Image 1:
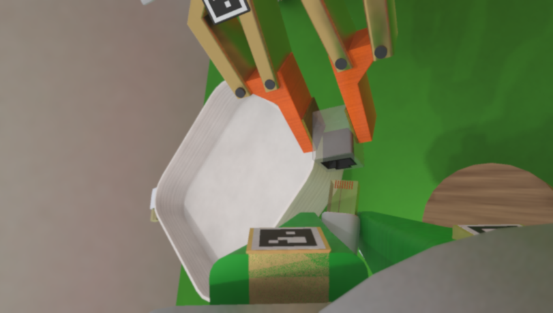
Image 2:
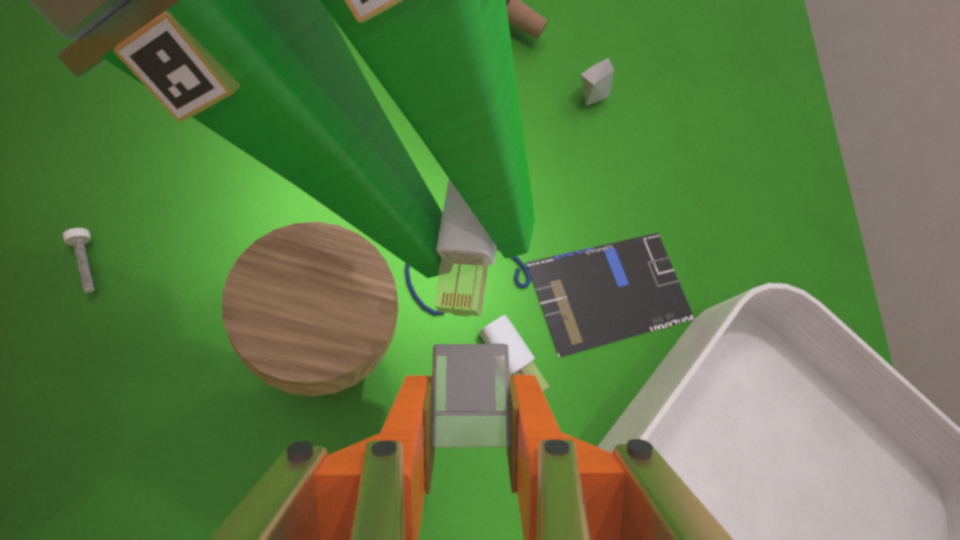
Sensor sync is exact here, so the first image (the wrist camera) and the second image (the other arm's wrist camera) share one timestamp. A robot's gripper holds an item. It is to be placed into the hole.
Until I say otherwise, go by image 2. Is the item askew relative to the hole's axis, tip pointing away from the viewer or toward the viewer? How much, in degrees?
away, 2°
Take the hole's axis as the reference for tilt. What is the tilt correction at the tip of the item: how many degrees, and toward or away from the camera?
2° toward the camera
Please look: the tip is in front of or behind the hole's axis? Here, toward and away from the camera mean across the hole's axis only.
in front
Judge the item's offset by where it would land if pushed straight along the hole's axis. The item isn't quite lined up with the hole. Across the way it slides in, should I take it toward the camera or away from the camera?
away
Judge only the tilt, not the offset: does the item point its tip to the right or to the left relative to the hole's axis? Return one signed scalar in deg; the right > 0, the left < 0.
-8
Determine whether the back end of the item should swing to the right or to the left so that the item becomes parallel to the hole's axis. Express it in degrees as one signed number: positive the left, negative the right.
8
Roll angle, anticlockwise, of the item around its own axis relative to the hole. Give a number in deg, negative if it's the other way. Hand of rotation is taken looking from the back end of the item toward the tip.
-11
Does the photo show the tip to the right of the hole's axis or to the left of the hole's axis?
left
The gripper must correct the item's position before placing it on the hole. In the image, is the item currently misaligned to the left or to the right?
To the left
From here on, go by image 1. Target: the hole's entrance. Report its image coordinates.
(338, 163)
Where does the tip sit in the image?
(345, 182)
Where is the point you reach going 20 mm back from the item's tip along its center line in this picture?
(340, 228)
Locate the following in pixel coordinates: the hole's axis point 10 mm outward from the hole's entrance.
(339, 184)
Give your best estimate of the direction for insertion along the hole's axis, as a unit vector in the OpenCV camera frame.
[0.04, -0.92, 0.39]
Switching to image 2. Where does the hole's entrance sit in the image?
(470, 350)
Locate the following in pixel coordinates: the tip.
(457, 311)
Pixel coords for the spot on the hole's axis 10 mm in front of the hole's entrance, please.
(470, 312)
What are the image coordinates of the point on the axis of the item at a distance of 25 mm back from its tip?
(470, 224)
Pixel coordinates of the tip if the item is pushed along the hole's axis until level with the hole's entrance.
(457, 349)
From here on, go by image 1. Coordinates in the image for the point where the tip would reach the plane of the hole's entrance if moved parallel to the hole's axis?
(344, 161)
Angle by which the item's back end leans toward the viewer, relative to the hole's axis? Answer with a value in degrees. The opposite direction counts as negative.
-1
